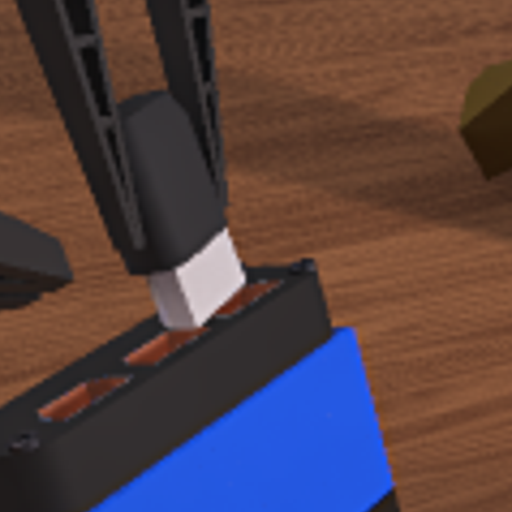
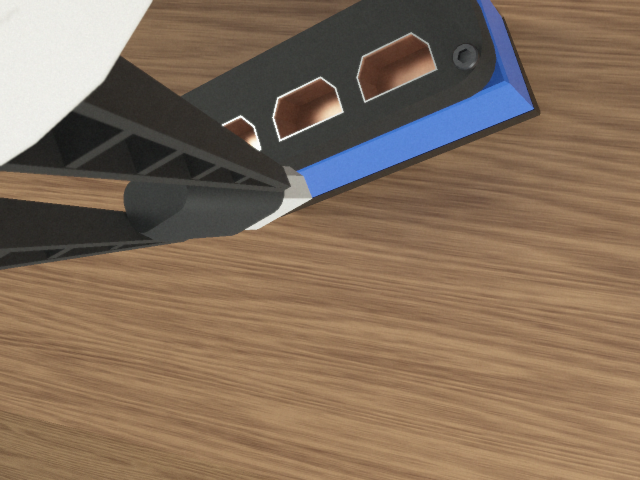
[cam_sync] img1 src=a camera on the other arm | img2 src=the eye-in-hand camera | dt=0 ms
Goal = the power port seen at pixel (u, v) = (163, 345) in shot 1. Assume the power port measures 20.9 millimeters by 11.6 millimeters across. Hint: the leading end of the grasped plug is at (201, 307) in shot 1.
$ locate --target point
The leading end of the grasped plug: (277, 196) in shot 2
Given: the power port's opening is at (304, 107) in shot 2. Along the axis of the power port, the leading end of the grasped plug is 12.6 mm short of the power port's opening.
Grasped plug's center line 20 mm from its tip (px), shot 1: (168, 220)
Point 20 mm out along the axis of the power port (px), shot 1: (139, 262)
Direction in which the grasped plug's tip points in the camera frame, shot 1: [0.33, 0.87, 0.37]
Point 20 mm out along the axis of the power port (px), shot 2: (269, 94)
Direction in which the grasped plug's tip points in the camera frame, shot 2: [0.54, -0.06, 0.84]
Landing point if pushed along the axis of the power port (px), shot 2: (299, 197)
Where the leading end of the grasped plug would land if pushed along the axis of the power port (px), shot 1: (217, 362)
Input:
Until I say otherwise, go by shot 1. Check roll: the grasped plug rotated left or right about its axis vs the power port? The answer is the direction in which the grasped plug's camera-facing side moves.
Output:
Right
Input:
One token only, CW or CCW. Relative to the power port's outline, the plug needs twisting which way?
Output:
CW
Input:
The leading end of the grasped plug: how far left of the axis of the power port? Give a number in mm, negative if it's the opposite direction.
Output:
-10.2
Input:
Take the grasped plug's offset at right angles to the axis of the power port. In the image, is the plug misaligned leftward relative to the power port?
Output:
No
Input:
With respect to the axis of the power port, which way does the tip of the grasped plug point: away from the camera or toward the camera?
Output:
Away
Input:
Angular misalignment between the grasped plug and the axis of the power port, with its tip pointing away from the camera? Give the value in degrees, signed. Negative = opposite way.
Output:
5
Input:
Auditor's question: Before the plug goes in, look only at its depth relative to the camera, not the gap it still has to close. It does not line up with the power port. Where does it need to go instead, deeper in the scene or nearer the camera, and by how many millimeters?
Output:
Deeper in the scene, 24.0 mm
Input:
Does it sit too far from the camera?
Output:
No.
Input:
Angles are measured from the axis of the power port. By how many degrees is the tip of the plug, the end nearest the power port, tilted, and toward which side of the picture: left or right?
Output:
5° to the right
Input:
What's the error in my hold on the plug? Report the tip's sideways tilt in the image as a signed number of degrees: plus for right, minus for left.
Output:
5°
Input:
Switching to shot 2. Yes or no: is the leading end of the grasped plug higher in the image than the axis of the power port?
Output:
No
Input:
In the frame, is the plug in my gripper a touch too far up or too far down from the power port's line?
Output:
down
